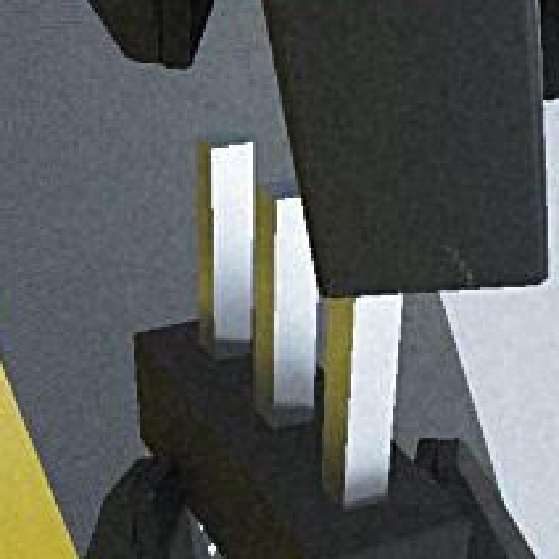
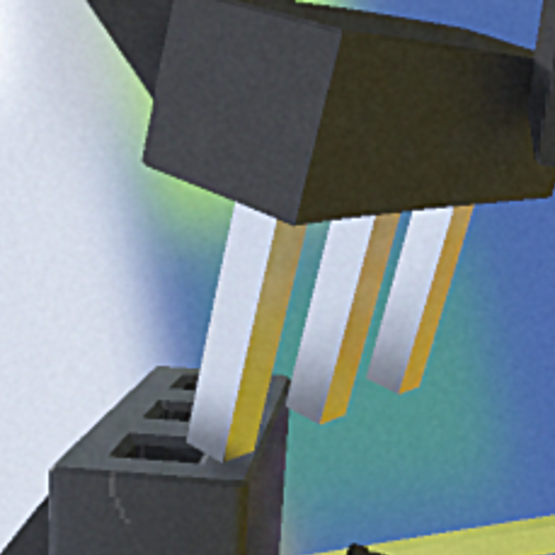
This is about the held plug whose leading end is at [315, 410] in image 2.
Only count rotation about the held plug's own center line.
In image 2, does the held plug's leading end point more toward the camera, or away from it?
away

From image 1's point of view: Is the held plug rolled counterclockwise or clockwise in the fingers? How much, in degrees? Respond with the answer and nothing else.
counterclockwise, 32.7°

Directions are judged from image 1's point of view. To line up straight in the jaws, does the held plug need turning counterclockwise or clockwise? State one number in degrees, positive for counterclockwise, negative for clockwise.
-32.7

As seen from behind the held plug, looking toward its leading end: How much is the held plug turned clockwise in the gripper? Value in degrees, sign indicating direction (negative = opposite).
32.7

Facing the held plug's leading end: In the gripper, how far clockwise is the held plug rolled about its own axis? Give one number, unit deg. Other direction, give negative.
-32.7
